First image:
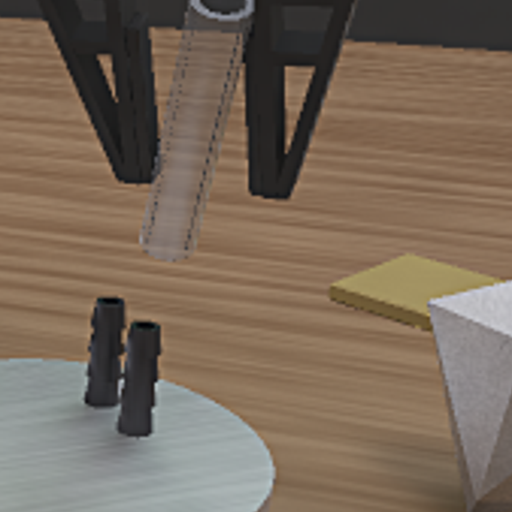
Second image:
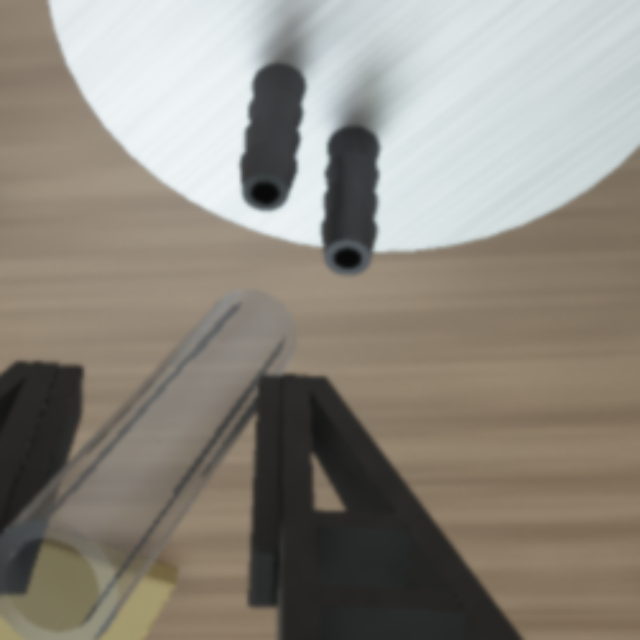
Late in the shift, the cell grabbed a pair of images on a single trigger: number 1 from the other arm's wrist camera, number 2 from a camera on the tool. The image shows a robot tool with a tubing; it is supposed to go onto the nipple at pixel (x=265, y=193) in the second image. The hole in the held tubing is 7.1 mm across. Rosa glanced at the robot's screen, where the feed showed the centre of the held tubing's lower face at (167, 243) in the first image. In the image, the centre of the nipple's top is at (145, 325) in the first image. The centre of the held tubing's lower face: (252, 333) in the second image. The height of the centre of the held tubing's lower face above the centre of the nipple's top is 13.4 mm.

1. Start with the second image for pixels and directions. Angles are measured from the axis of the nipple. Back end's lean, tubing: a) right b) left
b

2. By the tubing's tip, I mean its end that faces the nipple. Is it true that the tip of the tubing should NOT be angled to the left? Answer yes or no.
no

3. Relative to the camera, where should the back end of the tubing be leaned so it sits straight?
Away from the camera

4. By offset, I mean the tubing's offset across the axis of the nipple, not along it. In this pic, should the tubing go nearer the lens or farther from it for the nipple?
Nearer
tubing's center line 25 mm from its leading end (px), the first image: (191, 138)
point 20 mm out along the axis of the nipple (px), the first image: (156, 221)
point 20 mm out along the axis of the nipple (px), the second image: (248, 319)
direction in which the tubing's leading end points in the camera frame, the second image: [0.26, -0.20, 0.95]
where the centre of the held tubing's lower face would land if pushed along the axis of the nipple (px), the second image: (262, 250)
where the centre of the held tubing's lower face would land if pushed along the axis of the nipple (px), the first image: (159, 311)
